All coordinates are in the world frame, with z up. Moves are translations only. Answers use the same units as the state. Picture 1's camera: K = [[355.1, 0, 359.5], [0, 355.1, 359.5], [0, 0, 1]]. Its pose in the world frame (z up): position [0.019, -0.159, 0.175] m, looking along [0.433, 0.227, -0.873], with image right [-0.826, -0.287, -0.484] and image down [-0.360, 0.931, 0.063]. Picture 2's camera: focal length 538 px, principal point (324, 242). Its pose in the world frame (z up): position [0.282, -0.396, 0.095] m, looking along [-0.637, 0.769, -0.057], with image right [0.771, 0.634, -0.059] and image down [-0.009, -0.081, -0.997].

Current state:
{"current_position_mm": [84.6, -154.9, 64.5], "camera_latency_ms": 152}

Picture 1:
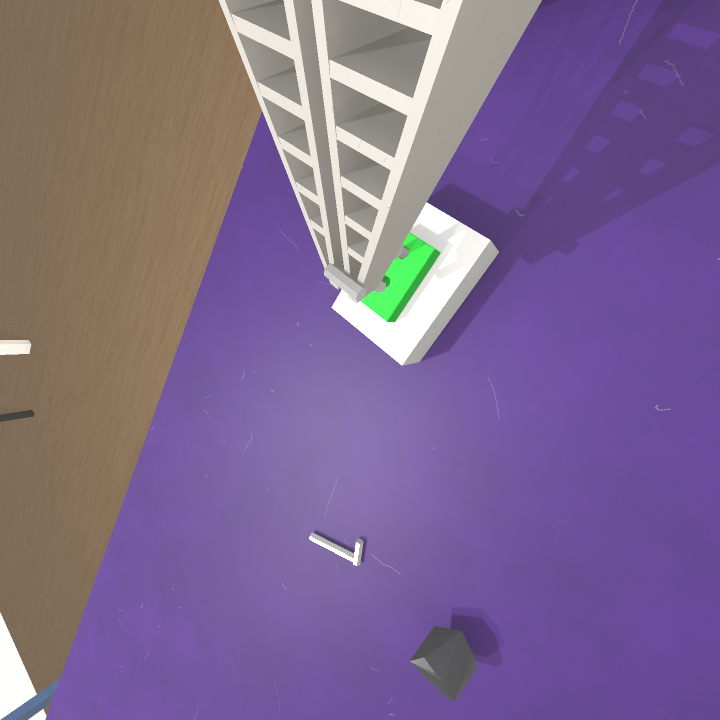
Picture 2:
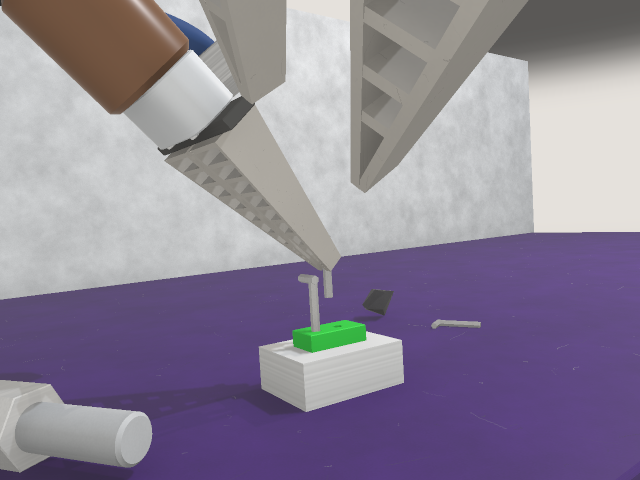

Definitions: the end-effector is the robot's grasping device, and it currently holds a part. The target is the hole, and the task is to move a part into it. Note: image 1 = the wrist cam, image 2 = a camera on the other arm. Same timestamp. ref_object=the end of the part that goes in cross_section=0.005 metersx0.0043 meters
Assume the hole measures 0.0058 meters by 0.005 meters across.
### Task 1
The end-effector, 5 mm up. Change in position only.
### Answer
[0.0, 0.0, 5.0]
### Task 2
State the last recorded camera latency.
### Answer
152 ms
